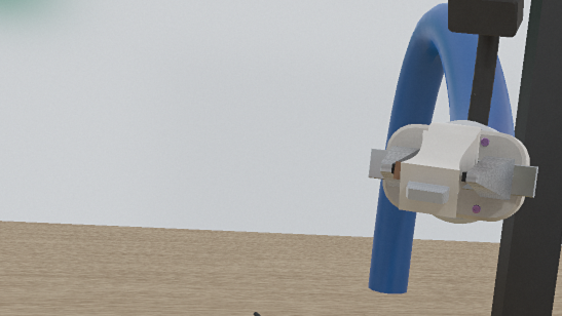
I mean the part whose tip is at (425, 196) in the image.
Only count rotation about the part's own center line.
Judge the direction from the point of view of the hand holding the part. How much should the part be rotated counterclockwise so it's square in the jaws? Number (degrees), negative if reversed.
-1
